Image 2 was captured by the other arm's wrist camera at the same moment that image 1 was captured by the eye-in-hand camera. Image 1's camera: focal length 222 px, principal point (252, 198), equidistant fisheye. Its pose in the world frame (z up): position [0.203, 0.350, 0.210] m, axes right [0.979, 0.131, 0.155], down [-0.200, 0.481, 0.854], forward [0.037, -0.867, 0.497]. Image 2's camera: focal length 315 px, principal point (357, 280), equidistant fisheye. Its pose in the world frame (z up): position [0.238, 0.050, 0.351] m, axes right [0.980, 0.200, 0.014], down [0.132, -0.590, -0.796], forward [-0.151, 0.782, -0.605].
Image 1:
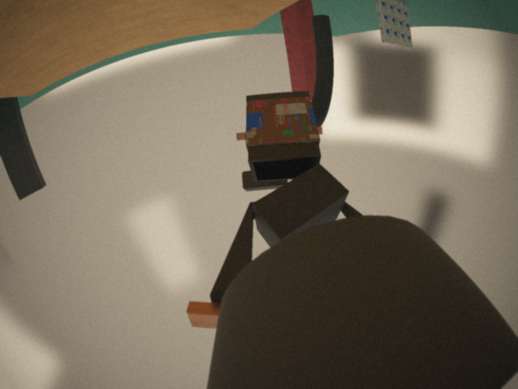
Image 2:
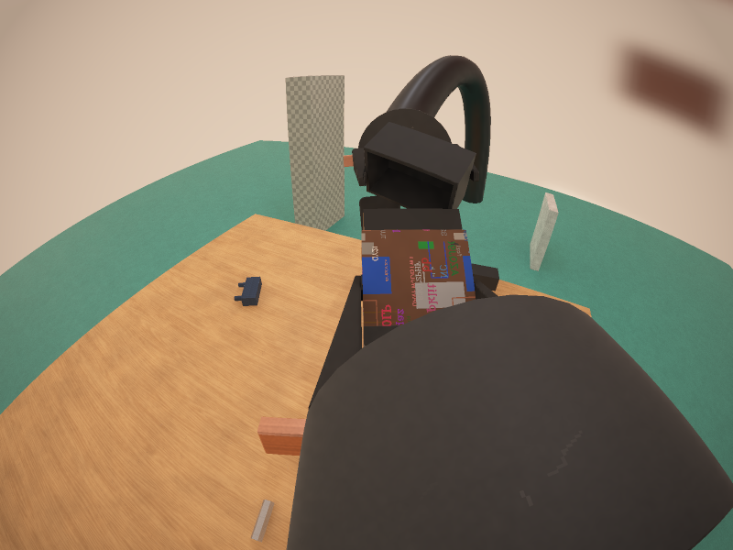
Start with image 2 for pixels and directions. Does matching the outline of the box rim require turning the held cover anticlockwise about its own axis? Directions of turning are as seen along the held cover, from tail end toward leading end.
Yes

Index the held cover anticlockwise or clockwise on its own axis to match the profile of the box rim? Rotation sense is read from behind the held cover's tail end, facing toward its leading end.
Anticlockwise

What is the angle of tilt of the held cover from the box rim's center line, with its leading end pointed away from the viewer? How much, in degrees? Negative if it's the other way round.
-15

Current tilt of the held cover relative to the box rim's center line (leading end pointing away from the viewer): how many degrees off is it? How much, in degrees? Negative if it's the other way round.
-15

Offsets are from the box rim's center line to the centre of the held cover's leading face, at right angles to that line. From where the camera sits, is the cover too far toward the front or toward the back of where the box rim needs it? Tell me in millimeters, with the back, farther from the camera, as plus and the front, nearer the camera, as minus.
-5.7 mm

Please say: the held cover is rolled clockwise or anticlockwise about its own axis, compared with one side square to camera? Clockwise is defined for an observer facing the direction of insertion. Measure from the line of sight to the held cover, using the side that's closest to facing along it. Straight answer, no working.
Clockwise

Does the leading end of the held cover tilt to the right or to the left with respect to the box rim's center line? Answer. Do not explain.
Left
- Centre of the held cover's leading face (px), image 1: (287, 197)
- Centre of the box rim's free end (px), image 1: (285, 170)
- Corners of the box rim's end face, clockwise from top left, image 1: (247, 161), (321, 156), (316, 178), (253, 182)
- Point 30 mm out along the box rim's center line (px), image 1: (288, 209)
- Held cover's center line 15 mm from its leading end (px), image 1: (300, 212)
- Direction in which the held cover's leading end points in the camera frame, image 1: [-0.53, -0.67, 0.51]
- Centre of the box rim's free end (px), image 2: (408, 222)
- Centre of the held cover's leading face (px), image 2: (407, 187)
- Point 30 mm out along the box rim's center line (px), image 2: (403, 177)
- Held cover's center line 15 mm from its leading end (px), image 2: (418, 172)
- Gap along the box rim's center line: 19.1 mm
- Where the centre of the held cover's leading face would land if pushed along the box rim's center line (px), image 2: (410, 217)
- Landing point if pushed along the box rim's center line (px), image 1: (285, 174)
